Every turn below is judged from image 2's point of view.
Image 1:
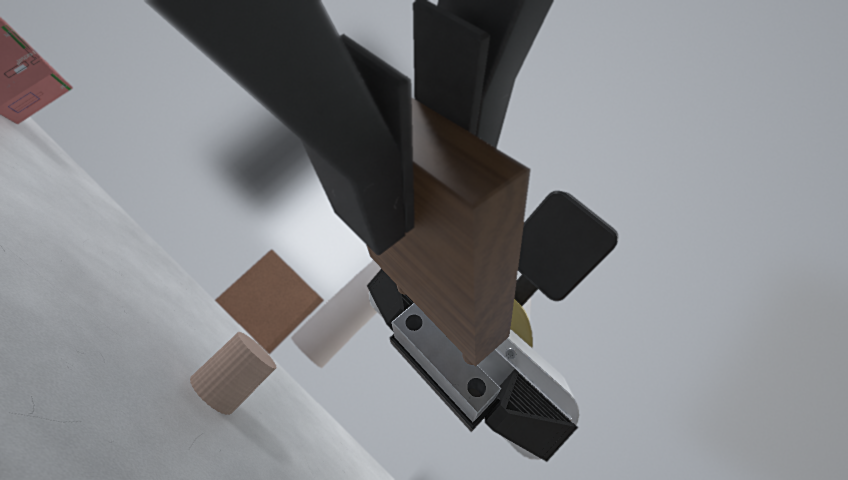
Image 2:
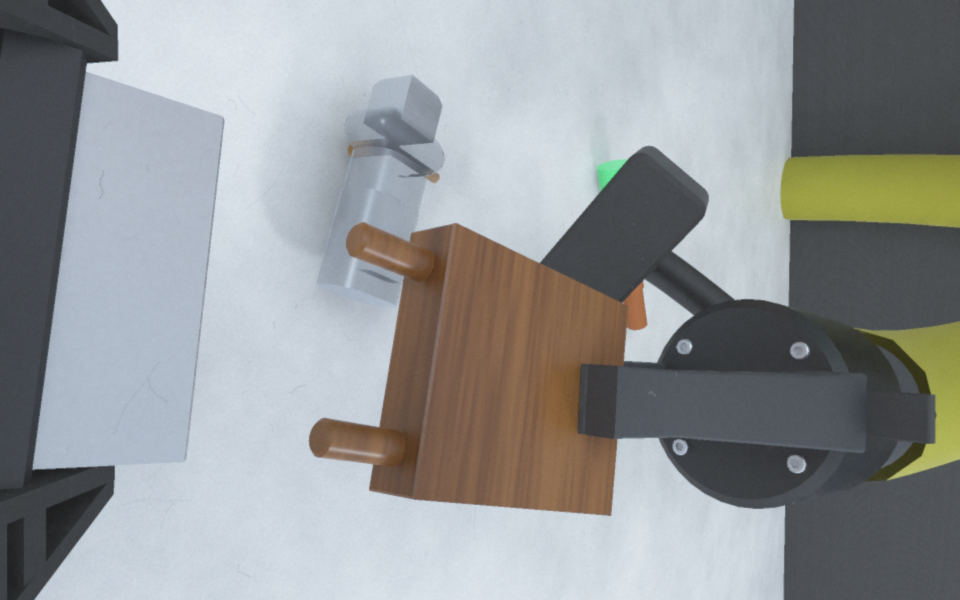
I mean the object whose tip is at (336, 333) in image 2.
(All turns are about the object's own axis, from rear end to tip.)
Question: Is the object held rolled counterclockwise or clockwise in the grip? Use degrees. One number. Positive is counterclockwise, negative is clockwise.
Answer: 3

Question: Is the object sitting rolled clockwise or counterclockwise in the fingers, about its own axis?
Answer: Counterclockwise

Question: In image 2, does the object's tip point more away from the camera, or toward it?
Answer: Toward
